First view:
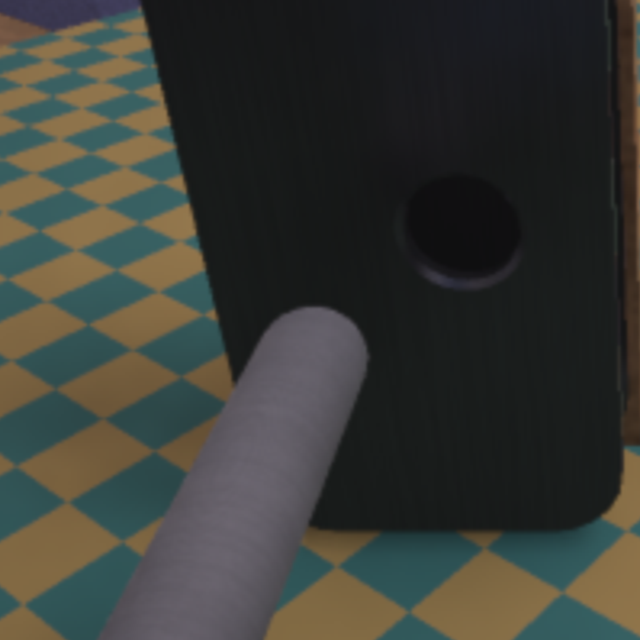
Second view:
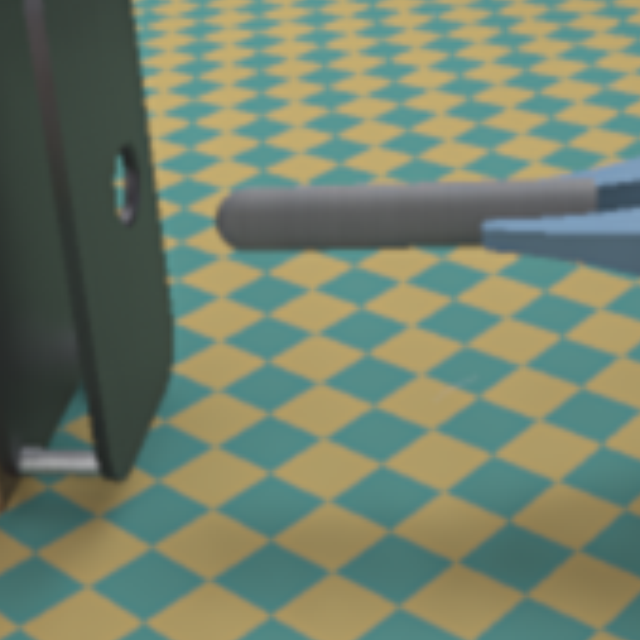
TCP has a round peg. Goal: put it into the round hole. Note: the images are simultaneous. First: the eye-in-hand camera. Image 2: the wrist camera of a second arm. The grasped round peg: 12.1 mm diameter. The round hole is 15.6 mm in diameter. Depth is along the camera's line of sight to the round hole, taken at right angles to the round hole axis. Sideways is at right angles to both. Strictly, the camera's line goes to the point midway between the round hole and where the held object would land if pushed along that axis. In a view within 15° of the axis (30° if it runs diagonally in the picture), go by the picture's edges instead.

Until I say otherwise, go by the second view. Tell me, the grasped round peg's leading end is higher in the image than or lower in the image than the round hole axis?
lower
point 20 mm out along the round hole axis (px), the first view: [431, 314]
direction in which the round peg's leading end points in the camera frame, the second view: [-0.96, 0.03, 0.29]
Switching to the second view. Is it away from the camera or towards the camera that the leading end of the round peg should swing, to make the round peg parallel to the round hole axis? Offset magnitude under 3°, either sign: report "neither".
neither
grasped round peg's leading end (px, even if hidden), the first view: [325, 331]
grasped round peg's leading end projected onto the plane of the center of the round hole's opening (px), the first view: [366, 249]
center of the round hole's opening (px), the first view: [460, 233]
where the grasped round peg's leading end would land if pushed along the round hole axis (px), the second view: [114, 222]
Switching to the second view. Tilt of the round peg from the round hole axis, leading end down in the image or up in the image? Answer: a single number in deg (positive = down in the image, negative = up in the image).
1
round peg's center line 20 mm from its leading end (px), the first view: [276, 438]
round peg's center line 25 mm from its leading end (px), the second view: [348, 217]
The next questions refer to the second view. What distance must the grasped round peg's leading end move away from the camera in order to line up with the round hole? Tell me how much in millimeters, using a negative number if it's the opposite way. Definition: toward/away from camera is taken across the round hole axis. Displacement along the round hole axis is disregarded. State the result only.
11
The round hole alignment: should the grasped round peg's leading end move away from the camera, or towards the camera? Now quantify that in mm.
11 mm away
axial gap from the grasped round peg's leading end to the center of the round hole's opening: 20 mm
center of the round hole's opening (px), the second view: [128, 183]
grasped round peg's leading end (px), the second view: [216, 221]
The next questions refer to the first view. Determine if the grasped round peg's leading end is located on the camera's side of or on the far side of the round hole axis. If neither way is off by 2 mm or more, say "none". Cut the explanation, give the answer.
far side
